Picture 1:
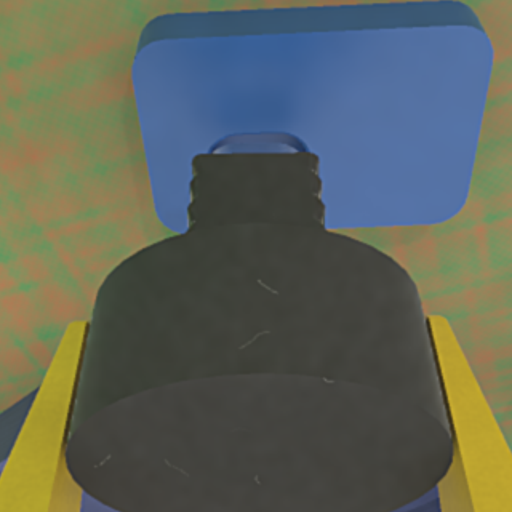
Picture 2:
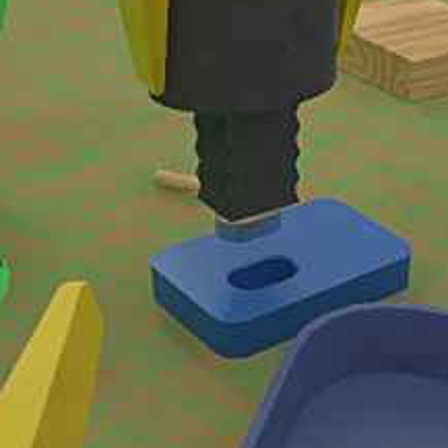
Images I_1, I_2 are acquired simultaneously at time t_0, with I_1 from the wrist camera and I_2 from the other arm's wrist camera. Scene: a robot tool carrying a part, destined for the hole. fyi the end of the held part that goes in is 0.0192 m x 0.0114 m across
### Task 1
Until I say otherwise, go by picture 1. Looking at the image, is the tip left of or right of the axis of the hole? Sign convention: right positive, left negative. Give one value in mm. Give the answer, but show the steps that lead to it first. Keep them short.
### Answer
Tip at [255, 169], hole at [258, 163]
Gap along the axis ≈ 11.1 mm
Pushed straight in, it lands at [255, 138]
Its miss has a component of 2.8 px left
Scale that way ≈ 5.0 px/mm
Offset = 2.8 / 5.0 = 0.6 mm
Answer: -0.6
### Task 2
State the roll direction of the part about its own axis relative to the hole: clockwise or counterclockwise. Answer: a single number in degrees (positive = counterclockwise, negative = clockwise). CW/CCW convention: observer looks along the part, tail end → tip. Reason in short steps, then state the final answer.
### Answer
Across its tip, its midline runs from [207, 170] to [303, 168]
Matched to the hole, that would run from [207, 171] to [303, 167]
So it's rolled about 2° clockwise
Answer: -2
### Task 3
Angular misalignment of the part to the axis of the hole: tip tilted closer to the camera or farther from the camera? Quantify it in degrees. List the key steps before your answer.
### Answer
If it were straight, the part would be seen about 32° from end-on
It's seen about 32° from end-on
Its tail end leans 32 - 32 = 0°
Answer: 0 deg
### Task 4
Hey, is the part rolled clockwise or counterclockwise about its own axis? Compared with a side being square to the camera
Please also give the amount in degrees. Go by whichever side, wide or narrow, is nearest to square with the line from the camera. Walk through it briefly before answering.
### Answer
Across its tip, its midline runs from [207, 170] to [303, 168]
Square to the camera, that would run from [207, 170] to [303, 168]
So it's rolled about 0°
Answer: 0 deg
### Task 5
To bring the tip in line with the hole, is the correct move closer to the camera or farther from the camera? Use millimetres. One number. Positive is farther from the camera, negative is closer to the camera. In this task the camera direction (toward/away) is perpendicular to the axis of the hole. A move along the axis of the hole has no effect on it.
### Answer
5.6
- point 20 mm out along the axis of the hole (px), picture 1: [259, 222]
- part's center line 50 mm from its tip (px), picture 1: [258, 363]
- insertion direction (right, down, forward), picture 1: [-0.01, -0.73, 0.69]
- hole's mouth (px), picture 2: [263, 271]
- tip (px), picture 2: [249, 228]
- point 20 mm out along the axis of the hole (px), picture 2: [262, 206]
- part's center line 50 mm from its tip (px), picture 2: [245, 44]
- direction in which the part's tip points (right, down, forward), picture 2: [-0.08, 0.81, 0.58]
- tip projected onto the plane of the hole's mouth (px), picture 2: [250, 263]
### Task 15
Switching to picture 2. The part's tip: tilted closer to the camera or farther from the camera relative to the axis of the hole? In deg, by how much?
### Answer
0 deg
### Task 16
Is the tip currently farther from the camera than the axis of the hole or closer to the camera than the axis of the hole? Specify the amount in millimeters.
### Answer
farther, 4.4 mm
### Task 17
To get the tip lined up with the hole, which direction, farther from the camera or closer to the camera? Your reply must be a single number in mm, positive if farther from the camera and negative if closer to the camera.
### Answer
-4.4
